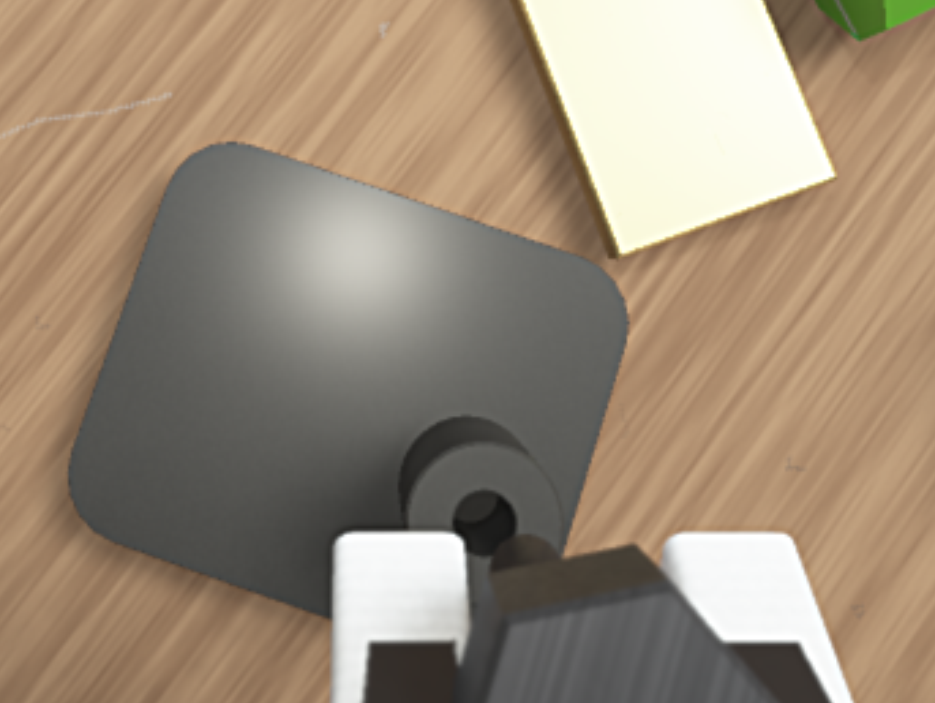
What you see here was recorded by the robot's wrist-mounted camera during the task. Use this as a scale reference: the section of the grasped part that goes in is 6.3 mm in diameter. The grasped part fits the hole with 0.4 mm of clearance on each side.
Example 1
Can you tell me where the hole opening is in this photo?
(484, 524)

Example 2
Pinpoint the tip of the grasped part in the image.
(525, 572)

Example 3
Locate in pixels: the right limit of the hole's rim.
(516, 524)

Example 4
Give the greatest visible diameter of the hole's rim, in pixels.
66

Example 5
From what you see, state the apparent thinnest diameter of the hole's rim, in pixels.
62

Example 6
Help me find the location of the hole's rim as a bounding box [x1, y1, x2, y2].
[453, 491, 516, 557]

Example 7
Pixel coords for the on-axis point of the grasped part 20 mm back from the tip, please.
(562, 642)

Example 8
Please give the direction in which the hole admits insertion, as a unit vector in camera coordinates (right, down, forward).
[0.00, 0.15, 0.99]

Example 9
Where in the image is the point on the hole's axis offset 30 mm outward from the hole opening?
(517, 595)

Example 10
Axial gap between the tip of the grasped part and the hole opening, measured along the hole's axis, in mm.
Unclear from nearly end-on: about 26 to 42 mm. A look from the side would settle it.

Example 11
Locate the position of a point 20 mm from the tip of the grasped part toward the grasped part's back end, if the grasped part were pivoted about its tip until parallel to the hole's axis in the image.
(563, 643)

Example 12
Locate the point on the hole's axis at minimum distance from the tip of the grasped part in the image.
(526, 613)

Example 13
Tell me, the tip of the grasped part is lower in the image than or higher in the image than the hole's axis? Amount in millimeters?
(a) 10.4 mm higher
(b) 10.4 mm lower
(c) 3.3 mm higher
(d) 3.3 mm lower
c

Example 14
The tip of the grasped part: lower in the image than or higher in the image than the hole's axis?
Higher
